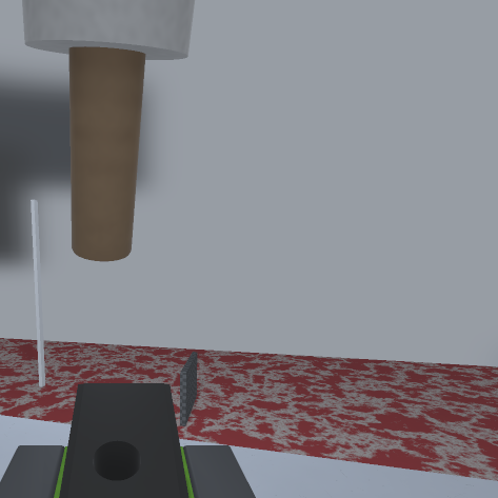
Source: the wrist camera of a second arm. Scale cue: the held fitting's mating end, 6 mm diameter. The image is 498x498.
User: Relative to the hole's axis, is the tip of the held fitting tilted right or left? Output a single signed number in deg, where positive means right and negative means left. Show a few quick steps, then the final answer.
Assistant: Tip at (101, 250)
10 mm back along its center line: (104, 141)
If it were straight, that would be at (98, 140)
The difference has a component of 6.6 px right
At about 11.47 px/mm, that's 6.6 / 11.47 = 0.6 mm
Its rear end leans asin(0.6 / 10) = 3° that way, so its tip points left
So: -3
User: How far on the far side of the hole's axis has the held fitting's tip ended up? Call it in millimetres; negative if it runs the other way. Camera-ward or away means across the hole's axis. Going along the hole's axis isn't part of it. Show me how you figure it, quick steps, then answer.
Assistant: Tip at (101, 250), hole at (117, 459)
Gap along the axis ≈ 29.5 mm
Pushed straight in, it lands at (107, 454)
Its miss has a component of 6.0 px away from the camera
Scale that way ≈ 5.88 px/mm
Offset = 6.0 / 5.88 = 1.0 mm
So: 1.0
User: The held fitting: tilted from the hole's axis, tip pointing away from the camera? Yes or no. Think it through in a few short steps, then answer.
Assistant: If it were straight, the held fitting would be seen about 71° from end-on
It's seen about 69° from end-on
Its rear end leans 71 - 69 = 2° toward the camera, so its tip points away from the camera
So: Yes
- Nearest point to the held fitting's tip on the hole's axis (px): (114, 253)
